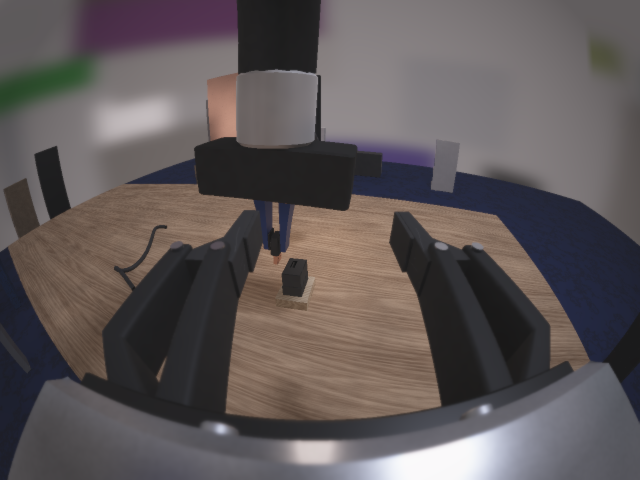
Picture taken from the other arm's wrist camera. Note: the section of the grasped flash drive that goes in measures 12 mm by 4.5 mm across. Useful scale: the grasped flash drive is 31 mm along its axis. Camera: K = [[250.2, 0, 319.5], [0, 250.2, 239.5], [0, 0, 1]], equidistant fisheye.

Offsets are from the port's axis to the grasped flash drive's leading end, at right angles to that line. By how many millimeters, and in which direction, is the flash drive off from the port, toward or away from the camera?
5.8 mm away from the camera
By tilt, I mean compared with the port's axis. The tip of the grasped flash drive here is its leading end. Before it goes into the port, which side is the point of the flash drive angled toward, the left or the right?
It's angled toward the left.
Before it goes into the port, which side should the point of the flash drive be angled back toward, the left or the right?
It should be angled back toward the right.
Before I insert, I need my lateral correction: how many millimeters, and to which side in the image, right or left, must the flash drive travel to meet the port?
16.0 mm, right
